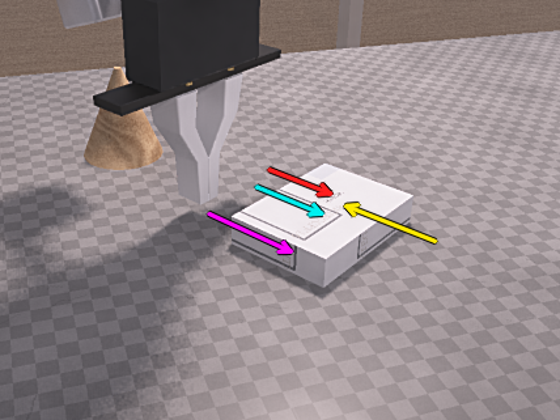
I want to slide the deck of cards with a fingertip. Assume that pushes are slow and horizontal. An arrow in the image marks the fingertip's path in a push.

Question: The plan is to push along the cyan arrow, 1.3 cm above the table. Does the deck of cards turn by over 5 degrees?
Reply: No.
